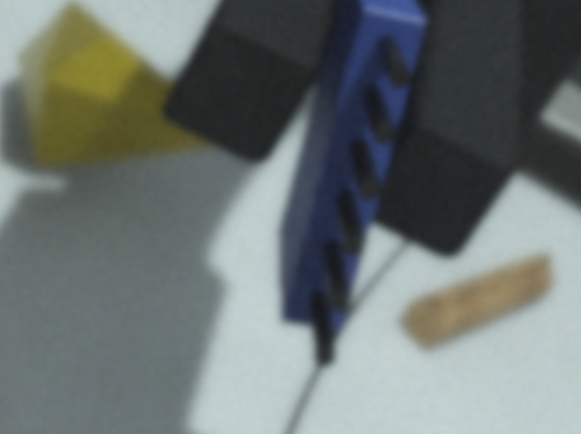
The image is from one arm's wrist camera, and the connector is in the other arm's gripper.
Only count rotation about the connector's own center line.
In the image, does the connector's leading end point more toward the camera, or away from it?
toward
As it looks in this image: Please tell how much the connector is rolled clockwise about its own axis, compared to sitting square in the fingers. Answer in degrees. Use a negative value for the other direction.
-13
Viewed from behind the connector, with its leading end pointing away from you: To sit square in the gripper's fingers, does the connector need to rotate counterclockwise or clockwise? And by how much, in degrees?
counterclockwise, 13 deg
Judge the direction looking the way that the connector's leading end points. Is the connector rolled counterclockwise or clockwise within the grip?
clockwise
